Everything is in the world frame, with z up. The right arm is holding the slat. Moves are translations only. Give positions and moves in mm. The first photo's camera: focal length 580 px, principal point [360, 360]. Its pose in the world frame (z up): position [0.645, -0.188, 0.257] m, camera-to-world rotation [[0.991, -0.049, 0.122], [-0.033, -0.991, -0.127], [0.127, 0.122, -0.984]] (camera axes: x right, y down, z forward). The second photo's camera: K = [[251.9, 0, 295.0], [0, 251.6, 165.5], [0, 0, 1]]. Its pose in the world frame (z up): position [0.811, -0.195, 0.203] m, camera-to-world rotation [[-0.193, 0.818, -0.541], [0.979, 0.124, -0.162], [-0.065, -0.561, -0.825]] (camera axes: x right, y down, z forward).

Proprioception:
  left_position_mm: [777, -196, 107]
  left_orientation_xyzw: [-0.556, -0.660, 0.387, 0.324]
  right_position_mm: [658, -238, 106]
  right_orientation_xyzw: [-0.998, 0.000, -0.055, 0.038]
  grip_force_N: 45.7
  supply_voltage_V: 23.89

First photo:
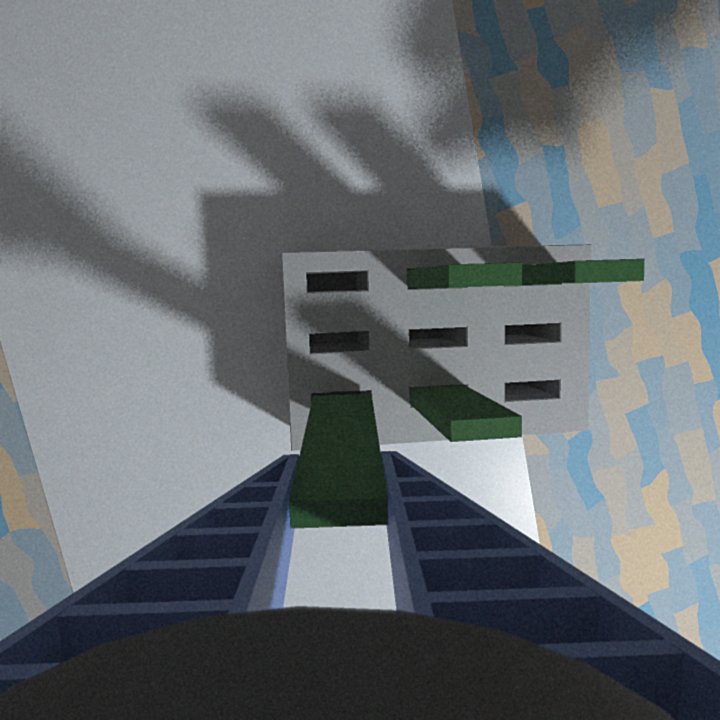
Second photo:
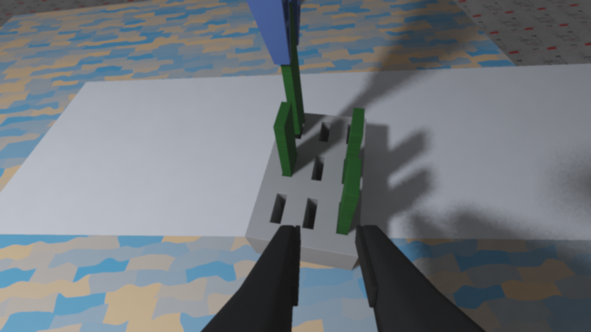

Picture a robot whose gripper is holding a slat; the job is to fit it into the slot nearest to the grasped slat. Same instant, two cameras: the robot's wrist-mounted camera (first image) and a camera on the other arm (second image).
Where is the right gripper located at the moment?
[658, -238, 106]
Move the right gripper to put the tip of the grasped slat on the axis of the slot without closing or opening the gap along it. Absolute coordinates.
[658, -238, 106]
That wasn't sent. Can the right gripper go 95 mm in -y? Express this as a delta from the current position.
[0, -95, 0]
